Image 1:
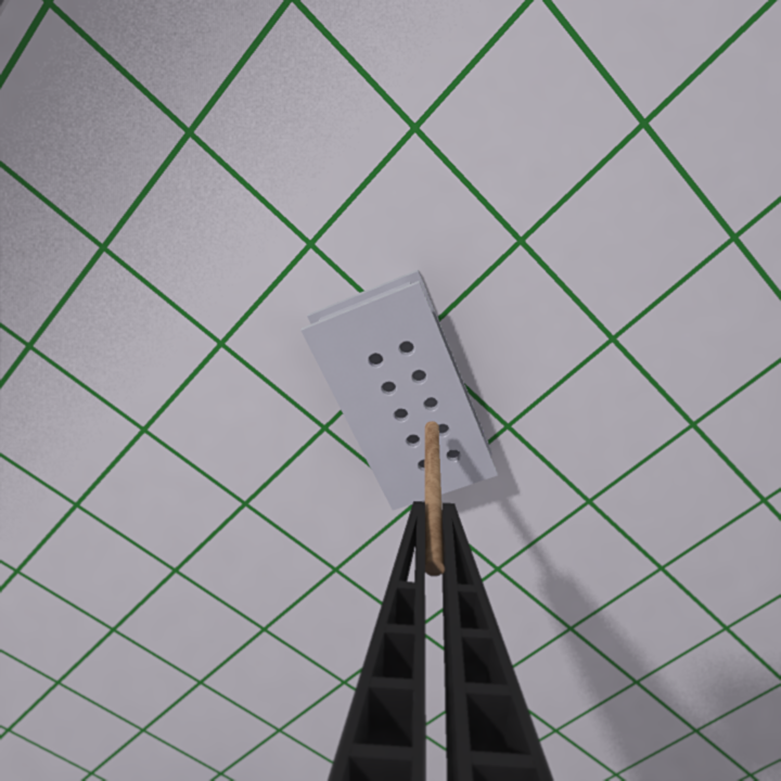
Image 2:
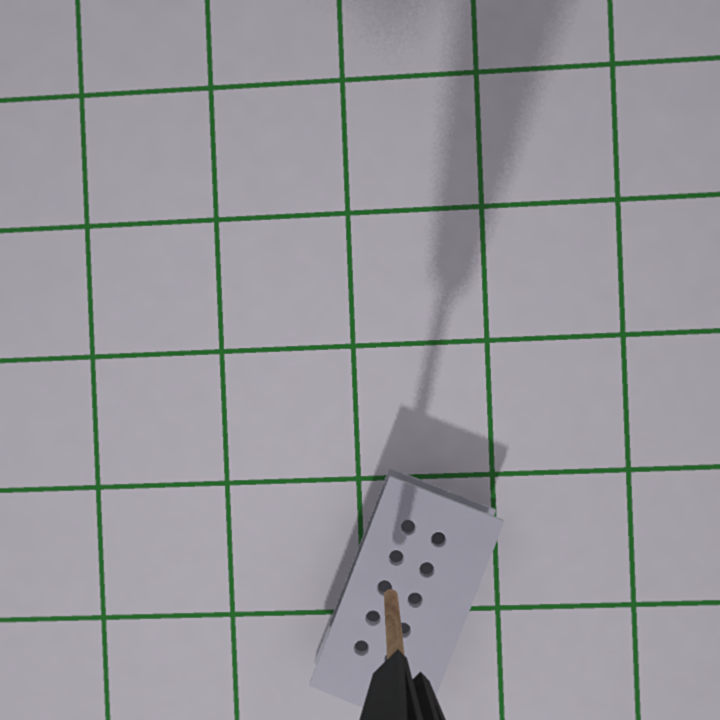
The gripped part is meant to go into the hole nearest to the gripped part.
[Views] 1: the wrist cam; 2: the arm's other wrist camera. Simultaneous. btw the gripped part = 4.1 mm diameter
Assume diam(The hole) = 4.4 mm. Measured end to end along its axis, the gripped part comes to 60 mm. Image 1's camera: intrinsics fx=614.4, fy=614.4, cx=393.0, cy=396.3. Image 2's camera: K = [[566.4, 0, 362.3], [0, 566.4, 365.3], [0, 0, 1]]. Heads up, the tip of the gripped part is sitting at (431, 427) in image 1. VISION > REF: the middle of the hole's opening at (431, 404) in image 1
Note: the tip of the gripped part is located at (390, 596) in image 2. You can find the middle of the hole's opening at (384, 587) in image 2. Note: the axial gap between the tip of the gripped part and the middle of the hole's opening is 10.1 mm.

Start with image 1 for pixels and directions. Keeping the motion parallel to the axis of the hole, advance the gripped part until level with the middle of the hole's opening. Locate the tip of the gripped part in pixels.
(430, 411)

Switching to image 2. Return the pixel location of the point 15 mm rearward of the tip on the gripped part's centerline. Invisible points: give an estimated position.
(392, 621)

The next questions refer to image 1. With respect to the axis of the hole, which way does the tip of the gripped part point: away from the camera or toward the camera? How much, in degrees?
0°

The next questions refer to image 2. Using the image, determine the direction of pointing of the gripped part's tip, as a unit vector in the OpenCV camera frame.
[0.01, -0.03, 1.00]

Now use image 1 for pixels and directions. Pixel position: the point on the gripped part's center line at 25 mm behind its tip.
(432, 474)

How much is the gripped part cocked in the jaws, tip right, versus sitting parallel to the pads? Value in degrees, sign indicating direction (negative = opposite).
0

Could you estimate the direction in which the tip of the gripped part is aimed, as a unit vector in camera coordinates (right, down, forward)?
[0.05, -0.43, 0.90]

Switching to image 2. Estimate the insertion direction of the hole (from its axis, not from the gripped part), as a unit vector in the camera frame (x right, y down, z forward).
[0.04, 0.00, 1.00]

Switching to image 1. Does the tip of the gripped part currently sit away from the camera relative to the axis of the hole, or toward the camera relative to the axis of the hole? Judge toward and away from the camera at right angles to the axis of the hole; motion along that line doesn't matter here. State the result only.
away

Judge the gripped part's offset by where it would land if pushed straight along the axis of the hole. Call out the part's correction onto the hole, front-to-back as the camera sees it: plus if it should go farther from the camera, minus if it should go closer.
-2.4 mm

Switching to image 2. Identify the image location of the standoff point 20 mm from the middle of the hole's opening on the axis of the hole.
(384, 617)

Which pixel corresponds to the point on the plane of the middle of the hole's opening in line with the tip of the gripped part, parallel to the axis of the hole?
(390, 582)
